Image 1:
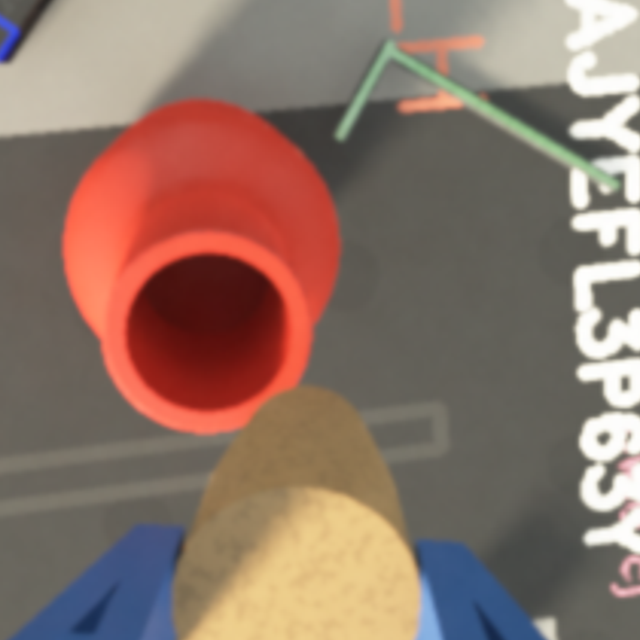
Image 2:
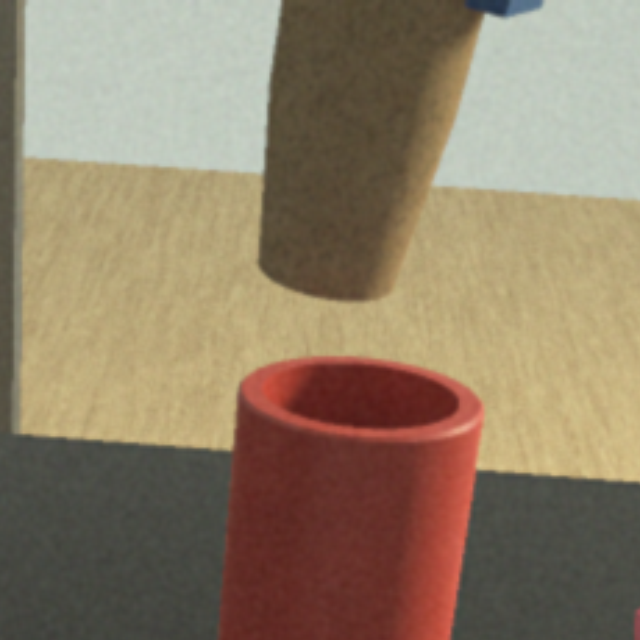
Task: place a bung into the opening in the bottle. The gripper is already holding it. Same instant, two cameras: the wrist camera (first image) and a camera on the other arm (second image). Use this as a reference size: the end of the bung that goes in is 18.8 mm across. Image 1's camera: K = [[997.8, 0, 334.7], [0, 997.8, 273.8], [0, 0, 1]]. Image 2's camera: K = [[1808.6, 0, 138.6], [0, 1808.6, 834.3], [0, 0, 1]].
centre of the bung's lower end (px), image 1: [305, 446]
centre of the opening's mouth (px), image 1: [209, 333]
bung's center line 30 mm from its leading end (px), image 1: [298, 570]
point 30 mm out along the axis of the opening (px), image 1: [213, 422]
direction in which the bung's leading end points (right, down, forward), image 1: [-0.01, -0.18, 0.98]
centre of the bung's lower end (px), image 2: [325, 274]
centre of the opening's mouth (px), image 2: [361, 394]
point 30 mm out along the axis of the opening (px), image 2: [398, 74]
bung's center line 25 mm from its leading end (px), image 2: [378, 23]
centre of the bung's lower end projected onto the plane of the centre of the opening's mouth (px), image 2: [318, 344]
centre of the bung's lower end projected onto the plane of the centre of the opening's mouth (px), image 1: [299, 423]

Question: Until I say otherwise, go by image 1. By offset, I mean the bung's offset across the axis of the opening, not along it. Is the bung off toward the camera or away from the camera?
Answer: away from the camera

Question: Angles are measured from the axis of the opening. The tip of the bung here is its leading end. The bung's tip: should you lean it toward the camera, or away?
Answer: toward

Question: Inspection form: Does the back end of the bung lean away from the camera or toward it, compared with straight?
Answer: The back end leans 2° toward the camera.

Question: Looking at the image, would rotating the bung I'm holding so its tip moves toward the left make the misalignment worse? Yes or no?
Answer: No

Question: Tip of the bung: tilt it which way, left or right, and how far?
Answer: 7° to the left

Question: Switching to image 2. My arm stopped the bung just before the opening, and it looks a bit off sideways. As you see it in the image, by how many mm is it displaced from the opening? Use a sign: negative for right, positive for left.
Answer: +4.9 mm
